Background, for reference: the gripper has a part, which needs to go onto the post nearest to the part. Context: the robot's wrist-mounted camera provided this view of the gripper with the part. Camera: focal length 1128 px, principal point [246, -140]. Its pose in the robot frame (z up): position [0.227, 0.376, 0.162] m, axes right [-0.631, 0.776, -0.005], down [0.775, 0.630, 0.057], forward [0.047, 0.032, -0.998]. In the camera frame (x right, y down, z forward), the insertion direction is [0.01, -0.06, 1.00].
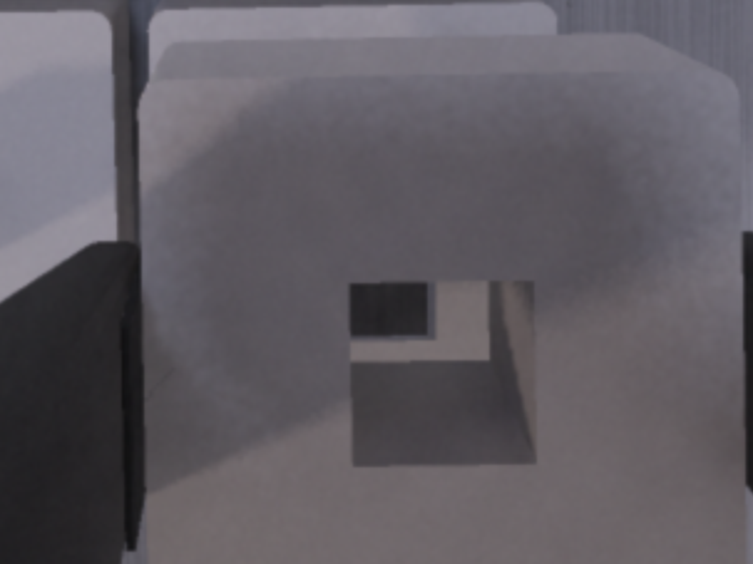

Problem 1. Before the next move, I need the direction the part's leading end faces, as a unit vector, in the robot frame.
[0.03, 0.03, -1.00]
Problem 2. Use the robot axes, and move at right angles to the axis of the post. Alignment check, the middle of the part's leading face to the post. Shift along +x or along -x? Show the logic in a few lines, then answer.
Move right ≈ -3.4 mm, along [-0.82, 0.57, 0.00]
Move to the far side ≈ 0.5 mm, along [0.57, 0.82, 0.00]
x: -3.4 × -0.82 + 0.5 × 0.57 = 3.1 mm
Answer: +x
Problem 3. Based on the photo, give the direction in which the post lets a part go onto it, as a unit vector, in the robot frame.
[0.00, 0.00, -1.00]
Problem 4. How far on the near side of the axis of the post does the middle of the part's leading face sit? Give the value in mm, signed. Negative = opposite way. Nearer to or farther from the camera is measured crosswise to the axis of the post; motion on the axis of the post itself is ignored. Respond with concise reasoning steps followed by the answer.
Leading end at [411, 284], post at [375, 285]
Gap along the axis ≈ 3.0 mm
Pushed straight on, it lands at [406, 271]
Its miss has a component of 5.5 px to the near side
Scale that way ≈ 10.03 px/mm
Offset = 5.5 / 10.03 = 0.5 mm
Answer: 0.5
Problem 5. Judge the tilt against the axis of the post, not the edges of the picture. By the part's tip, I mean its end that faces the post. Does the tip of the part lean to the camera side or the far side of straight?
It leans to the far side, by 3°.
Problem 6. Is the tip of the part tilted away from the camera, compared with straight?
Yes
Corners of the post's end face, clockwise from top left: [322, 235], [426, 233], [427, 335], [323, 337]
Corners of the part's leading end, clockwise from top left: [158, 40], [656, 32], [664, 528], [168, 534]
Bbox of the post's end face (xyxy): [322, 233, 427, 337]
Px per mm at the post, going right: 10.3
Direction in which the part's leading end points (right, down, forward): [0.01, -0.01, 1.00]
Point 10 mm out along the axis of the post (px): [387, 334]
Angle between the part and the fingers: 0 degrees
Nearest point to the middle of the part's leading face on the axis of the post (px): [378, 299]
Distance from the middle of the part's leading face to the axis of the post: 3.4 mm
